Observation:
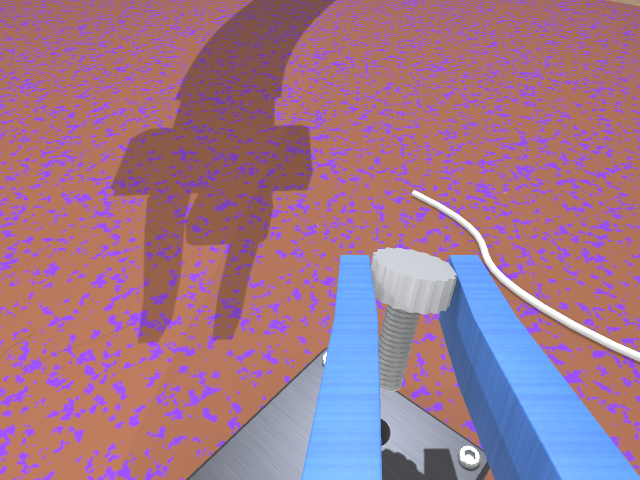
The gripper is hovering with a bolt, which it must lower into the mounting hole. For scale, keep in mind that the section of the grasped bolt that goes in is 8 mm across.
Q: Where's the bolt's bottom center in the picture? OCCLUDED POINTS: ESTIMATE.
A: [385, 382]
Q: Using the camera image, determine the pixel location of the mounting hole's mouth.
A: [374, 431]
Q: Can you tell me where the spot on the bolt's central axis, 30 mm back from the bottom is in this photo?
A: [413, 269]
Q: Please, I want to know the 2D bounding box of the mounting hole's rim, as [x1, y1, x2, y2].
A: [358, 416, 390, 447]
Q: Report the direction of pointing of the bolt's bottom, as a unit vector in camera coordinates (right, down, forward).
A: [-0.17, 0.93, 0.31]
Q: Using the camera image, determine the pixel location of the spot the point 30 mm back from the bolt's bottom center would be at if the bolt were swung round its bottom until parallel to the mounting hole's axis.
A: [397, 297]
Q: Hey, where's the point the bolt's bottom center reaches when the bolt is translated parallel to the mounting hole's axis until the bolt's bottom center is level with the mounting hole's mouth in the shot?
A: [377, 436]
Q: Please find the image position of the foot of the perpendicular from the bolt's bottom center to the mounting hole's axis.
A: [381, 377]
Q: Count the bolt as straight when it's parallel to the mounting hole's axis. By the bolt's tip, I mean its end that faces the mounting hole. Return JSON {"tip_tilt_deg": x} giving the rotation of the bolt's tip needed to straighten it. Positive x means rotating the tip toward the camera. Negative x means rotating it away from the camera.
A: {"tip_tilt_deg": -23}
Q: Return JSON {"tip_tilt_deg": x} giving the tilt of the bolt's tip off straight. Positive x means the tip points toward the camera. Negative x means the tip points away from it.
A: {"tip_tilt_deg": 23}
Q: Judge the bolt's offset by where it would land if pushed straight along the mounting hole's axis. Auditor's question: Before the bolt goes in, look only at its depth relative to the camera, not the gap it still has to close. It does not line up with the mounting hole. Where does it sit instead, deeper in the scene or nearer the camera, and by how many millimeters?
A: Nearer the camera, 1 mm
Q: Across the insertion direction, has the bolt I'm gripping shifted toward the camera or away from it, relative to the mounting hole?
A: It has shifted toward the camera.
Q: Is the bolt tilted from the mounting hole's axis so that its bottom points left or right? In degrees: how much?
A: left, 5 degrees
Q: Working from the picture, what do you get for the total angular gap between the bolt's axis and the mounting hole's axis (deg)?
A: 24 degrees
